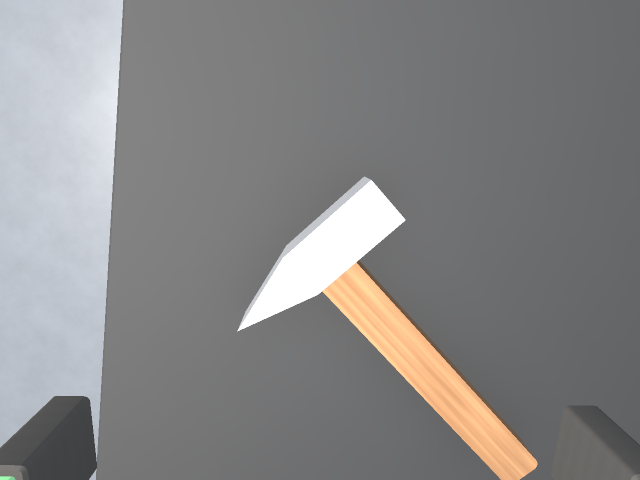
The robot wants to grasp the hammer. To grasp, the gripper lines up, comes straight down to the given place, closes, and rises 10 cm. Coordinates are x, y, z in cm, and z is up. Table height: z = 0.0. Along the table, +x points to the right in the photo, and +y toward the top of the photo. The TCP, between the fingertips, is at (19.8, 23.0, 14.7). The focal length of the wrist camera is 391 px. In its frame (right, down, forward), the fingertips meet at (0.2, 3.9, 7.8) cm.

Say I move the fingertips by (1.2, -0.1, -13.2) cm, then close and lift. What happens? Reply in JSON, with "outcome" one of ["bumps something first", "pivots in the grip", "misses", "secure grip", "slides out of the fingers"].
{"outcome": "secure grip"}

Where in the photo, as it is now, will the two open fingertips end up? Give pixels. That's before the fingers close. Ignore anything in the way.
(254, 258) and (427, 263)

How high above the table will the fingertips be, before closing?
1.5 cm

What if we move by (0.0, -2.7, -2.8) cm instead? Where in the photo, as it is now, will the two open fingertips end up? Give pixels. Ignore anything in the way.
(160, 446) and (484, 451)

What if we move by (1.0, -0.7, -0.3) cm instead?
(153, 451) and (586, 457)
